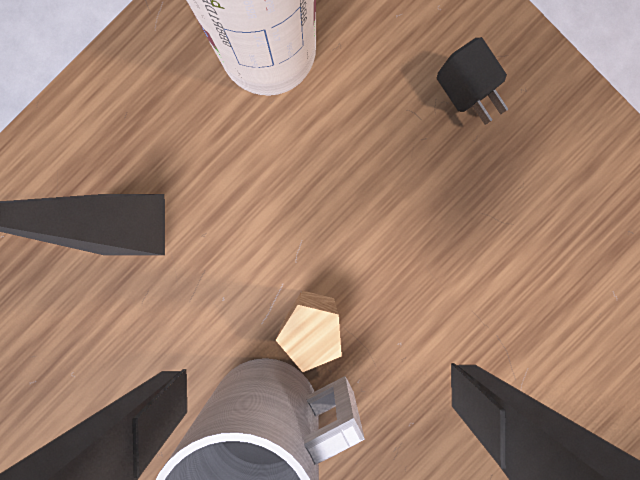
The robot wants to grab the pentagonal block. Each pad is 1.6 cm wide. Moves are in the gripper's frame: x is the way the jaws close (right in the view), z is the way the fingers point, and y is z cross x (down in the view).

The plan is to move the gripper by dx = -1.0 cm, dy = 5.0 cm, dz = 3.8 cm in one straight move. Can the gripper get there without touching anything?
No.

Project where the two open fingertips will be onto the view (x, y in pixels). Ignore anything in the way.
(205, 449) and (396, 444)

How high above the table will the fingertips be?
6.2 cm
